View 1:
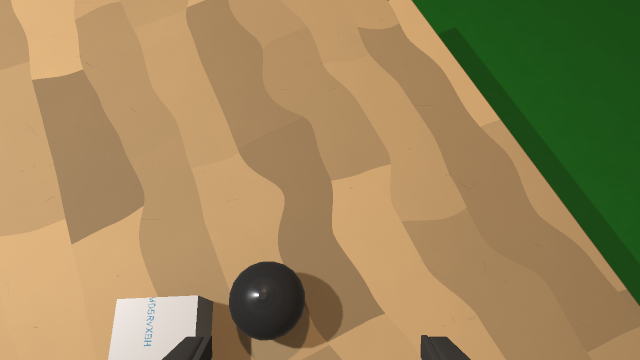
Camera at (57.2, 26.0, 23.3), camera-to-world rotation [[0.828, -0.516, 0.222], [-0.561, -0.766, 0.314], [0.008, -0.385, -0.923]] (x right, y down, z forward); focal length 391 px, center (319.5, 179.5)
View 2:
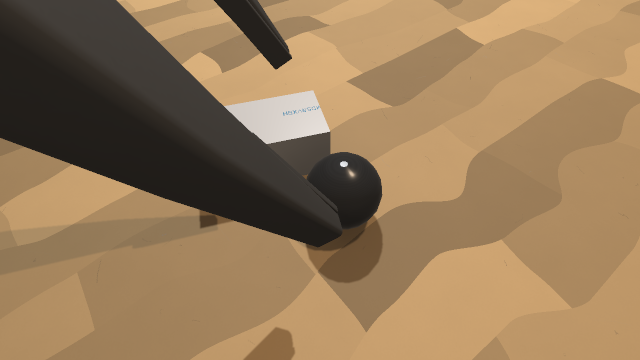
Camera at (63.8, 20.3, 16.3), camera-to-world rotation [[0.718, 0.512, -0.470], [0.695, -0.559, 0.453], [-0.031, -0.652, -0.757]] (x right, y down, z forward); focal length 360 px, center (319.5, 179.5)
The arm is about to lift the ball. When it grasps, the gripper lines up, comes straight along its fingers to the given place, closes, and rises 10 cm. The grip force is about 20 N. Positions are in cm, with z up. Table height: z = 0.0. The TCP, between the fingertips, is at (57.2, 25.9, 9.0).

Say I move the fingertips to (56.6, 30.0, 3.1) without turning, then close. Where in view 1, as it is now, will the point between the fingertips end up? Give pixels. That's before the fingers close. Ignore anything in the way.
(262, 279)

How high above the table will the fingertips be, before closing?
3.1 cm

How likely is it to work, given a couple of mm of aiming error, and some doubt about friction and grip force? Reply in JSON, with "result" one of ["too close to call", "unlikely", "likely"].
{"result": "too close to call"}
